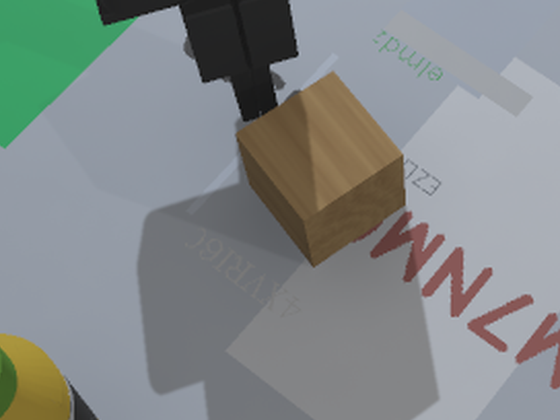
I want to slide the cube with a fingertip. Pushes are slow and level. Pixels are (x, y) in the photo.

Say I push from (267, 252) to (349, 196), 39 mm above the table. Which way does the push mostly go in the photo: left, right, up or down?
right

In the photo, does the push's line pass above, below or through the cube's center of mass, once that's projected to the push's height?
Below it

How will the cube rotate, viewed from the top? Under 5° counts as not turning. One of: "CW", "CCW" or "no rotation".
CCW
